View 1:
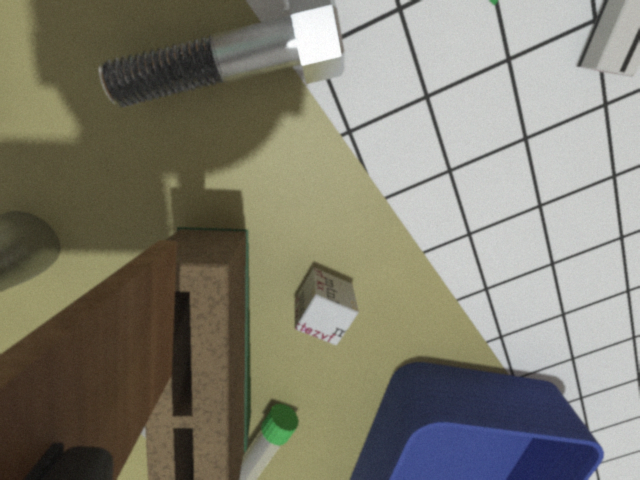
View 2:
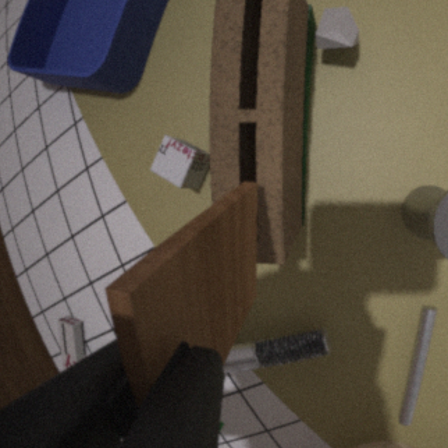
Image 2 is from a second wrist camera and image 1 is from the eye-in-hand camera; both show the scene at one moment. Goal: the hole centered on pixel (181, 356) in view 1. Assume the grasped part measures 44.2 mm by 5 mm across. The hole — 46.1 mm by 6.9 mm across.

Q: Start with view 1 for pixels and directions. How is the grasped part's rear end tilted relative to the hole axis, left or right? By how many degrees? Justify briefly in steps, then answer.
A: Tip at (165,310)
50 mm back along its center line: (87,412)
If it were straight, that would be at (87,412)
The difference has a component of 0.0 px left
At about 5.42 px/mm, that's 0.0 / 5.42 = 0.0 mm
Its rear end leans asin(0.0 / 50) = 0° that way
Final answer: 0°
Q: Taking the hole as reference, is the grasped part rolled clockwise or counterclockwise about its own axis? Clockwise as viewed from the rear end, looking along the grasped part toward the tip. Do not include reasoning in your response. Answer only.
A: Clockwise
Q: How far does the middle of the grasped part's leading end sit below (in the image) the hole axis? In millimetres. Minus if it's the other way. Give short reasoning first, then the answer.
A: Tip at (165,310), hole at (181,356)
Gap along the axis ≈ 7.5 mm
Pushed straight in, it lands at (172,301)
Its miss has a component of 55.2 px up in the image
Scale that way ≈ 2.81 px/mm
Offset = 55.2 / 2.81 = 19.6 mm
Final answer: -19.6
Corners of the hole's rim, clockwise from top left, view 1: (168,290), (189,291), (192,416), (172,416)
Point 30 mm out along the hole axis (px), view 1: (151,412)
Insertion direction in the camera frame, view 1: [-0.06, -0.23, 0.97]
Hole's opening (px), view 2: (248,184)
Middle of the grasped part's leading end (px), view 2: (250,241)
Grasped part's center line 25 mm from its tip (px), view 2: (229,269)
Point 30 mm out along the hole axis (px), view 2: (220,205)
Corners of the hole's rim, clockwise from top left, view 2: (238,122), (256,122), (259,242), (242,241)
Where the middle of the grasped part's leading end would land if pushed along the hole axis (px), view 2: (255,234)
